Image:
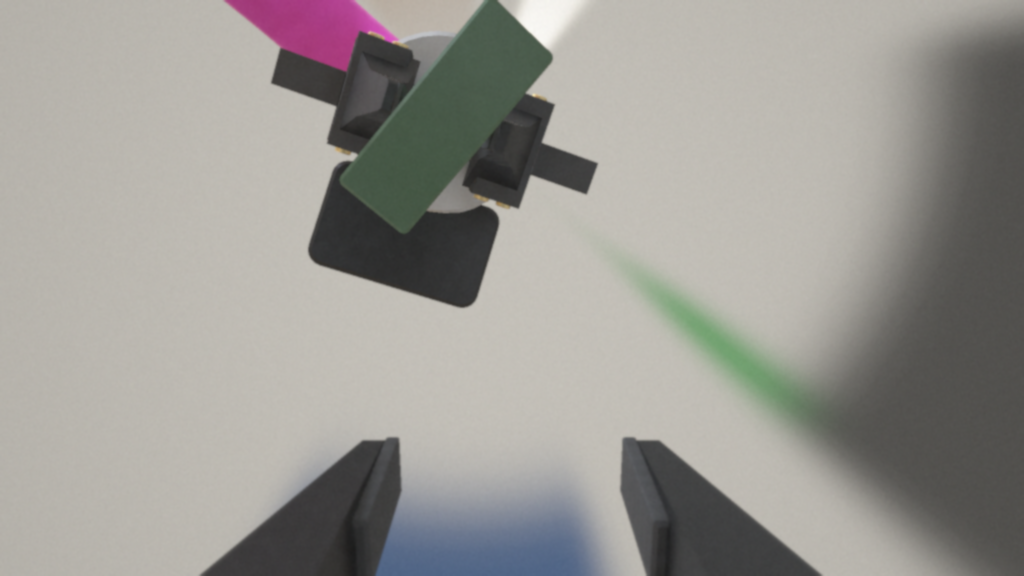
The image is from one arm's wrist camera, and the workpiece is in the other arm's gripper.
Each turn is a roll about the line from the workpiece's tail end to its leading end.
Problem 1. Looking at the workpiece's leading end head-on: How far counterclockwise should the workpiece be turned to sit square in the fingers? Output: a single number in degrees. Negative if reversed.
22.0
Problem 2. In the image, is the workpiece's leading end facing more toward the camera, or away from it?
Toward
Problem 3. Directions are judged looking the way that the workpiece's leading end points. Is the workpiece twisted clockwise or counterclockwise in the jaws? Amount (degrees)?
Counterclockwise, 22.0°
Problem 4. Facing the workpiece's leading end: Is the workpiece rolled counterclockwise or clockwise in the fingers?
Clockwise
